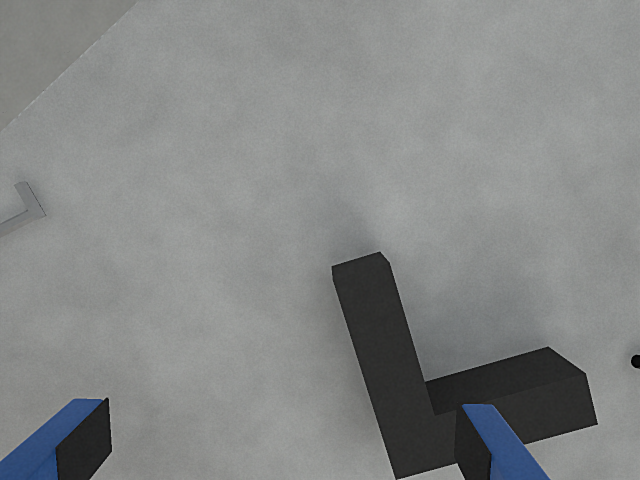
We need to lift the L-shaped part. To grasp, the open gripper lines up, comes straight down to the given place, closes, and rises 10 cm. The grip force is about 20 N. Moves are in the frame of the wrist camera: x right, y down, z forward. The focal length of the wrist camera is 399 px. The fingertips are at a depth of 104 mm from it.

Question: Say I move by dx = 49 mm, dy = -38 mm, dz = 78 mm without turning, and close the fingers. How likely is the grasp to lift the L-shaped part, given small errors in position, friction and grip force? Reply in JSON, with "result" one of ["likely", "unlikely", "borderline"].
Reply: {"result": "likely"}
